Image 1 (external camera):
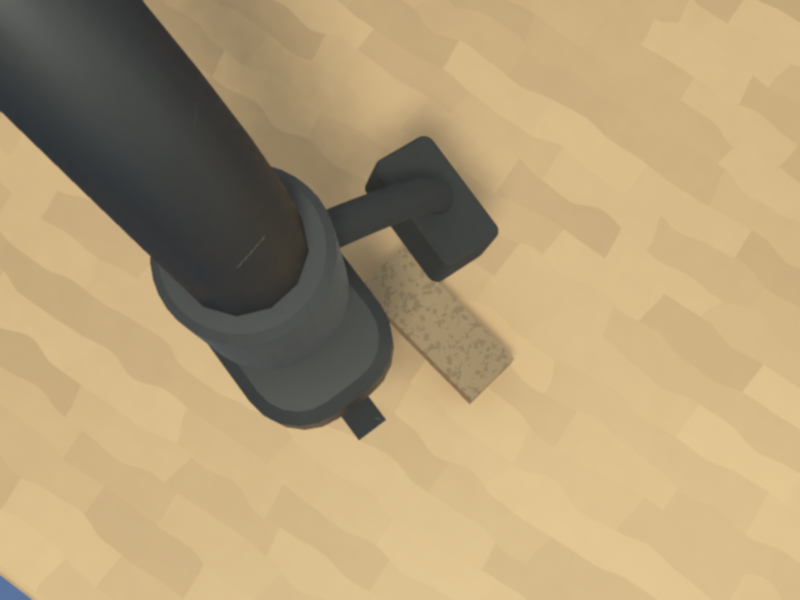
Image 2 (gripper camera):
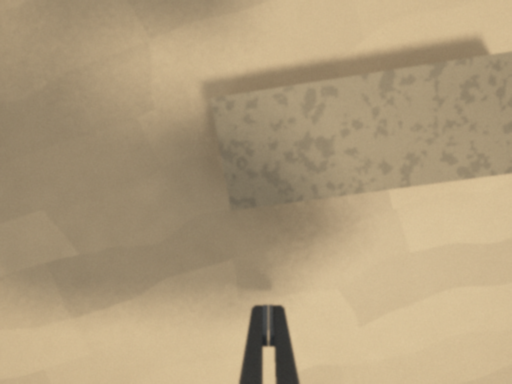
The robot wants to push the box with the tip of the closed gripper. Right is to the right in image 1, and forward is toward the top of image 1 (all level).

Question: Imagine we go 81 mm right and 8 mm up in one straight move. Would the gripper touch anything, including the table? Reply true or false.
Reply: true
